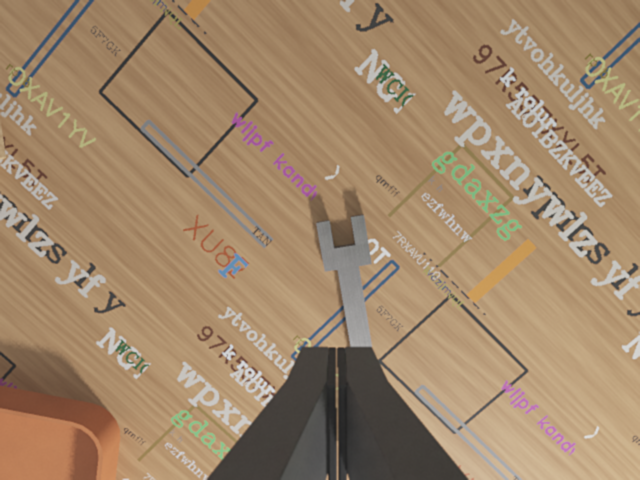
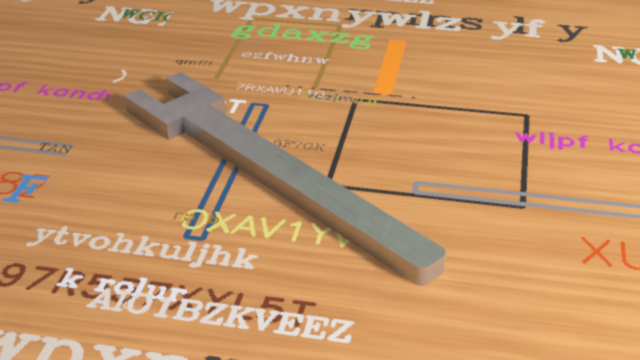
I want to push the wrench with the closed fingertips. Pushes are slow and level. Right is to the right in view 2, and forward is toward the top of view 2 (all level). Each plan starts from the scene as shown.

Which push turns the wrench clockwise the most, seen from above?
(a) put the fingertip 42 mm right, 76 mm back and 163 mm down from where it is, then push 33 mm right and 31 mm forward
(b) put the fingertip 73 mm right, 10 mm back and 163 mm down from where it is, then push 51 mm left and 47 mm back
(b)
